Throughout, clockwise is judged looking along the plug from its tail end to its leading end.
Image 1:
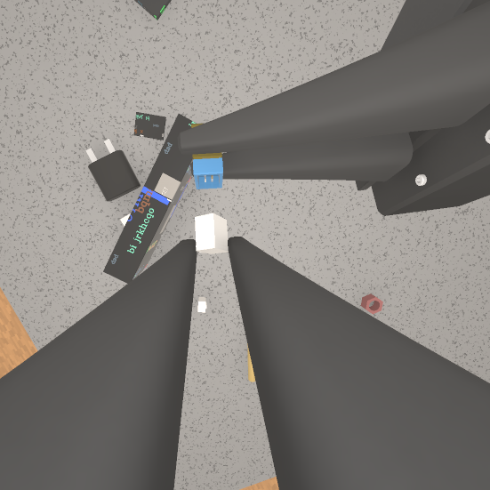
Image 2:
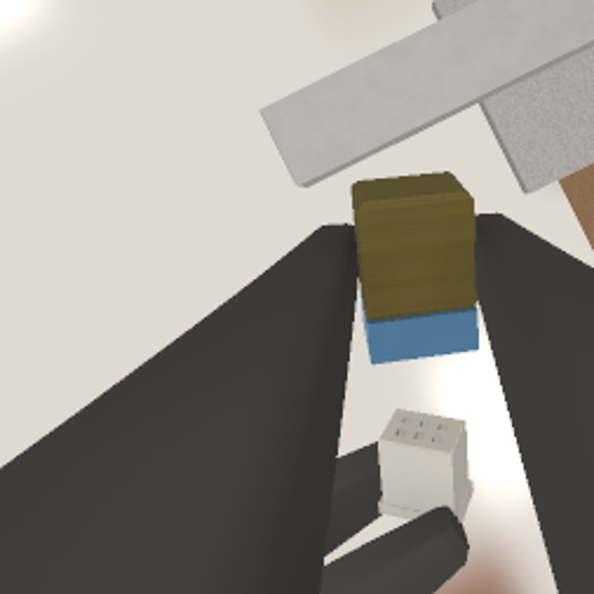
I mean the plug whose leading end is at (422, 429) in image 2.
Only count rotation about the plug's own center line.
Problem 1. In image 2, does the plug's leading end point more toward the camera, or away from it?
toward

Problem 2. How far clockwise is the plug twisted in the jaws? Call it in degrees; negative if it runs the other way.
-28
